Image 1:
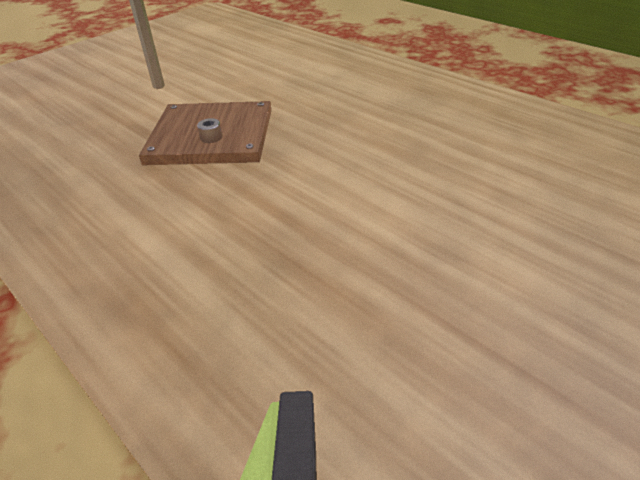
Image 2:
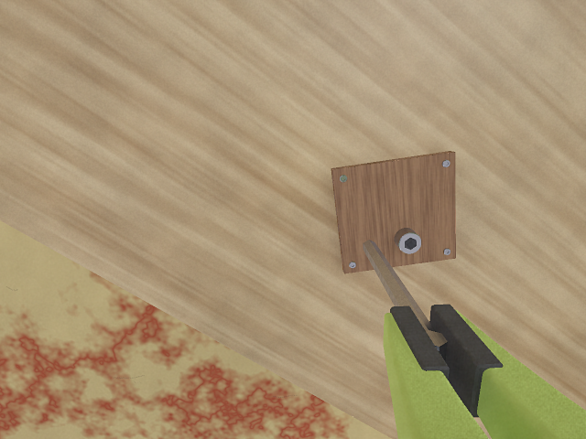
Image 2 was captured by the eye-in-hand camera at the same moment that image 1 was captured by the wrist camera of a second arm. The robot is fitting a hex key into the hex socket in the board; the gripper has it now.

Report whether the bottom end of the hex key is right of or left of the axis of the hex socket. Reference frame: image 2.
left

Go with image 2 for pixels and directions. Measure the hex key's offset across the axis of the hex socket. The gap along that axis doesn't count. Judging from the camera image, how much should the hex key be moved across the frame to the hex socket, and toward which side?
27.7 mm toward the right

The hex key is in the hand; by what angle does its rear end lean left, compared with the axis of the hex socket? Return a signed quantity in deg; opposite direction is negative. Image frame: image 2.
0

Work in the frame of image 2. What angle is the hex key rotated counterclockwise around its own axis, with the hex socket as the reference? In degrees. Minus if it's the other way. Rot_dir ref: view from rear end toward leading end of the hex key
-6

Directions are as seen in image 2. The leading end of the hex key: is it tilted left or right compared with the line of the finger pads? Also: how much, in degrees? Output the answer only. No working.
0°

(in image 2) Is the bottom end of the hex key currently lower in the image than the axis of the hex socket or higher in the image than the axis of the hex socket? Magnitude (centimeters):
0.61 cm higher

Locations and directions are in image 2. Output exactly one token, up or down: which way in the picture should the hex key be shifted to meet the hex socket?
down

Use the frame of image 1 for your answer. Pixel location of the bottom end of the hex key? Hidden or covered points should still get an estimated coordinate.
(159,87)

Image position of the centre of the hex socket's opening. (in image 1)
(208,123)

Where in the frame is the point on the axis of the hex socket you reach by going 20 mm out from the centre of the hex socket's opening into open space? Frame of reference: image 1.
(201,89)

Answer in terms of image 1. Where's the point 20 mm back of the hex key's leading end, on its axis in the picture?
(149,51)

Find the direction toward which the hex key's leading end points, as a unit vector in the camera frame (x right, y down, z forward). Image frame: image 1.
[0.05, 0.76, 0.65]

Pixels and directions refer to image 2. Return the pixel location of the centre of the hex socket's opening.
(410,243)

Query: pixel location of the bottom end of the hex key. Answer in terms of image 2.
(368,245)

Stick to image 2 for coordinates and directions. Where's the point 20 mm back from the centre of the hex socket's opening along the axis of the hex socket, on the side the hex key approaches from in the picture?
(424,258)

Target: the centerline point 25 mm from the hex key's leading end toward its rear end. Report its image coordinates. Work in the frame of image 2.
(382,267)

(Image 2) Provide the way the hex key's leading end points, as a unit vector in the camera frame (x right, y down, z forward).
[-0.02, -0.29, 0.96]

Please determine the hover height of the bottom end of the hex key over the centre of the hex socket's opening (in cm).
1.79

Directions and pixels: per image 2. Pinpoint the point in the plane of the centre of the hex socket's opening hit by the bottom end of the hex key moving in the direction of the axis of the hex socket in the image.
(361,233)

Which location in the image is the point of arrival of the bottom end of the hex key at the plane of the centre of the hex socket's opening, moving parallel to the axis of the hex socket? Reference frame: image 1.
(166,116)

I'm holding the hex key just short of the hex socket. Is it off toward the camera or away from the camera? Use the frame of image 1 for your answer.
It's off away from the camera.
